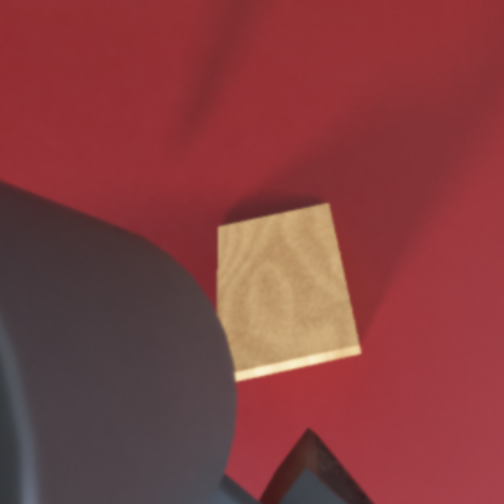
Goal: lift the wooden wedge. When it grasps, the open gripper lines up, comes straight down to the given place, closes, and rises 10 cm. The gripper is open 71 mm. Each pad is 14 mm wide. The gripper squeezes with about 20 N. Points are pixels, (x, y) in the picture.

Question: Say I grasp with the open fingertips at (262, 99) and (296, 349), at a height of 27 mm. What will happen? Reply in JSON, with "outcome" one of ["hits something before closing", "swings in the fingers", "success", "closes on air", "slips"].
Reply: {"outcome": "hits something before closing"}
